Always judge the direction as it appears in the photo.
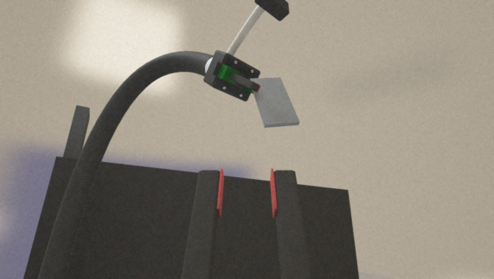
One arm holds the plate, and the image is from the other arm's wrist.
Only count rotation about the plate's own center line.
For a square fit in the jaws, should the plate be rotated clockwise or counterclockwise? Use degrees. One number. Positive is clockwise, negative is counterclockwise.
30

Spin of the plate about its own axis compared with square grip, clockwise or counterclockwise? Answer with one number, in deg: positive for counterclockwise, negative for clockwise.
30
